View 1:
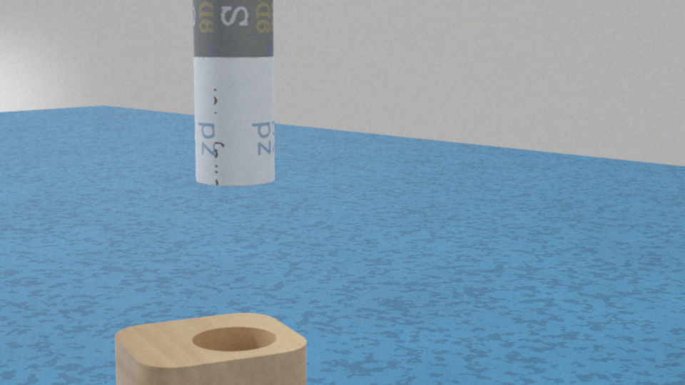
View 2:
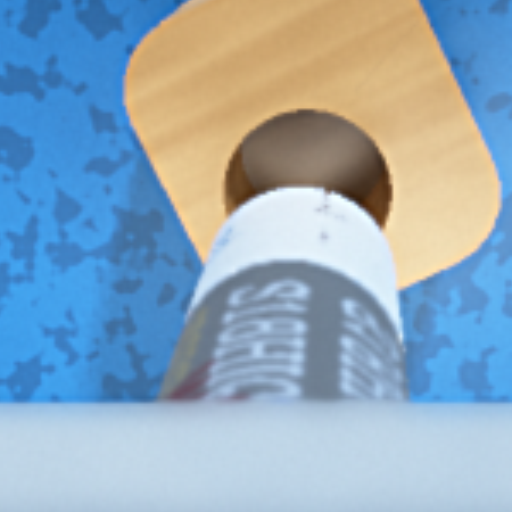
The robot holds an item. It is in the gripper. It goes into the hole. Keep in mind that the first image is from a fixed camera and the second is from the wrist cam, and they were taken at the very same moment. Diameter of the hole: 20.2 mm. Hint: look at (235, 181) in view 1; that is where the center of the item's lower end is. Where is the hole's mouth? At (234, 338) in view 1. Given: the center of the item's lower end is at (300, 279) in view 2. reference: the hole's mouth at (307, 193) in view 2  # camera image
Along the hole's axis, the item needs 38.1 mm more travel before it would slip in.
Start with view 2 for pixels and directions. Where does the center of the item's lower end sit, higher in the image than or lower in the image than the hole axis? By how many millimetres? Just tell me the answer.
lower, 0.8 mm
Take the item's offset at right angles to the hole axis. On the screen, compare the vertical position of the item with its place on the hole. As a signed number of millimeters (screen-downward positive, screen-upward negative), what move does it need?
-0.8 mm
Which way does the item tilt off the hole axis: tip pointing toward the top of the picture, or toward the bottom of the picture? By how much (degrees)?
0 deg
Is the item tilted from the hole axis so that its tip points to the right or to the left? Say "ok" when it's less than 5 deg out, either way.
ok
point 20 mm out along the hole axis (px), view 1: (233, 257)
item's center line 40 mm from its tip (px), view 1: (233, 8)
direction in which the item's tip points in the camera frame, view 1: [0.00, 0.99, 0.15]
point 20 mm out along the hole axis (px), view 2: (302, 230)
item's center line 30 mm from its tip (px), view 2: (289, 375)
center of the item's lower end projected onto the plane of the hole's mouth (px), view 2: (310, 199)
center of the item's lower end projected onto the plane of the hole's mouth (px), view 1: (237, 338)
